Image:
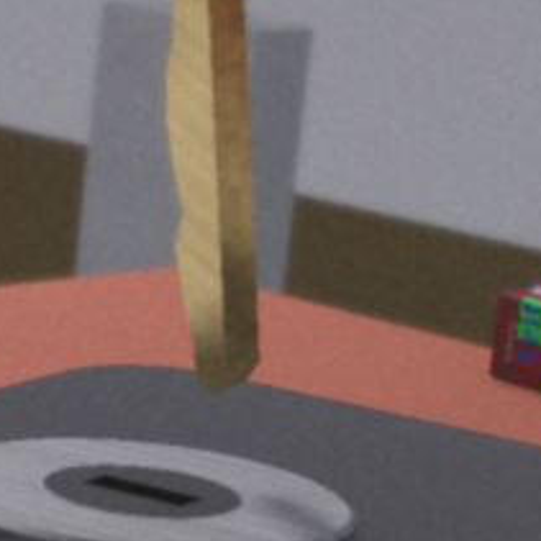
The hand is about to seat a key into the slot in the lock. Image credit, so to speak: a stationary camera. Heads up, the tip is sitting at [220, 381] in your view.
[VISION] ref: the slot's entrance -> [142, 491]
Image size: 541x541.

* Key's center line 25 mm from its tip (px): [203, 43]
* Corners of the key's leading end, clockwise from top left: [196, 379], [230, 368], [244, 383], [210, 393]
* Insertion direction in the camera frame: [-0.09, 0.96, 0.28]
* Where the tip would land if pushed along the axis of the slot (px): [210, 469]
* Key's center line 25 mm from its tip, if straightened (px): [262, 8]

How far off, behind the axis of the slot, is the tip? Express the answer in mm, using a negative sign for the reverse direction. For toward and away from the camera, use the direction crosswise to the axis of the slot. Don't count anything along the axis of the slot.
8

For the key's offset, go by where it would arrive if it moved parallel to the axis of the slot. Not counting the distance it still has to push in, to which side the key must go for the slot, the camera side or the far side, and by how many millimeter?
To the camera side, 8 mm.

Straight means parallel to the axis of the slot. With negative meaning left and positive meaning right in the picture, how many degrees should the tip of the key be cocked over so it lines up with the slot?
-8°

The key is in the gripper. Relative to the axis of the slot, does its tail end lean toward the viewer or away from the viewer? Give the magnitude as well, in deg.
Toward, 20 degrees

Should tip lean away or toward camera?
toward

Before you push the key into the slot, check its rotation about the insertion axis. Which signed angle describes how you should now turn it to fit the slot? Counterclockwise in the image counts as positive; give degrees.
+33°
